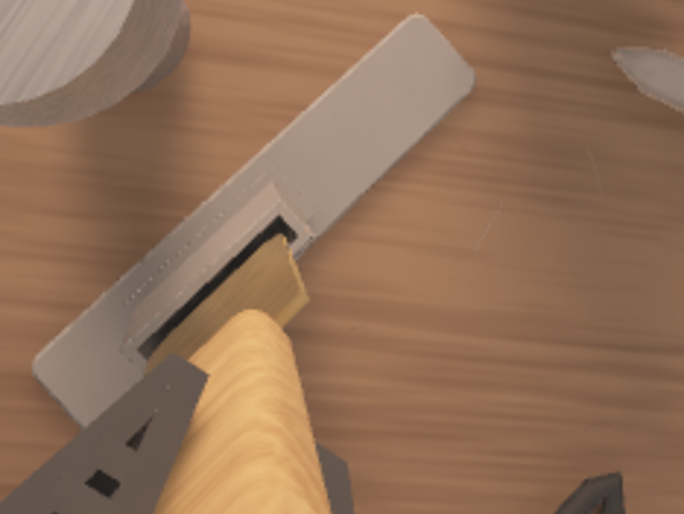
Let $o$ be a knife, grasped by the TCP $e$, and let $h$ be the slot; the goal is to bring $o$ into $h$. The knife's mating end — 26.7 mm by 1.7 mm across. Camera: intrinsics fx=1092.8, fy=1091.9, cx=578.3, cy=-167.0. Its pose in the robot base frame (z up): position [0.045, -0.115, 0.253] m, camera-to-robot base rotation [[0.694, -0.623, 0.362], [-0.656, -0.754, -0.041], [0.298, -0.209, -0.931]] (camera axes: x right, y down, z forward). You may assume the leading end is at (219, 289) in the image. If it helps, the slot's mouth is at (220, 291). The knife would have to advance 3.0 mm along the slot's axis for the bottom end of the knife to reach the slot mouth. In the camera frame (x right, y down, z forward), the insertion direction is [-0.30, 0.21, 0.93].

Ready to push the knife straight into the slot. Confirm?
Yes. It's lined up and straight, so slide it straight in.

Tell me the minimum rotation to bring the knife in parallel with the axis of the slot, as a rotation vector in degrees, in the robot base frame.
[0, 0, 0]

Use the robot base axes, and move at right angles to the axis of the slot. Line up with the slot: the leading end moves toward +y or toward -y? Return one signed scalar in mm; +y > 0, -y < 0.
-0.6

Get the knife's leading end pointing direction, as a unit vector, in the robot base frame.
[0.00, 0.00, -1.00]

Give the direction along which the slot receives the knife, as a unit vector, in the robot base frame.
[0.00, 0.00, -1.00]

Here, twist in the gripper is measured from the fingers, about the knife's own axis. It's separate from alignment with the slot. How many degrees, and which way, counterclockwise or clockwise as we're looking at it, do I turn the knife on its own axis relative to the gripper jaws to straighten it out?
13.0 degrees counterclockwise

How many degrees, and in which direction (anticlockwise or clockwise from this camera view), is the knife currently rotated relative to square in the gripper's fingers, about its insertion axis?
13.0°, clockwise

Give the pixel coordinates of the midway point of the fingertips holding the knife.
(234, 442)

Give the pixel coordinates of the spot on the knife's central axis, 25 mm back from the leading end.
(218, 319)

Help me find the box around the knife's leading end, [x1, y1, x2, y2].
[169, 243, 268, 337]

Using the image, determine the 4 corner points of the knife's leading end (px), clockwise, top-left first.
(169, 334), (265, 243), (268, 246), (173, 337)

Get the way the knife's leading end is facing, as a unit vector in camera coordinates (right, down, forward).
[-0.30, 0.21, 0.93]

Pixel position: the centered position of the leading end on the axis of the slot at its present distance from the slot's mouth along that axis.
(219, 294)

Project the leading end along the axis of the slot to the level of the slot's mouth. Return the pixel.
(220, 286)

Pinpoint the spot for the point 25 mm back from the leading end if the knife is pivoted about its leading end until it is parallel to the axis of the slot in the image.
(218, 319)
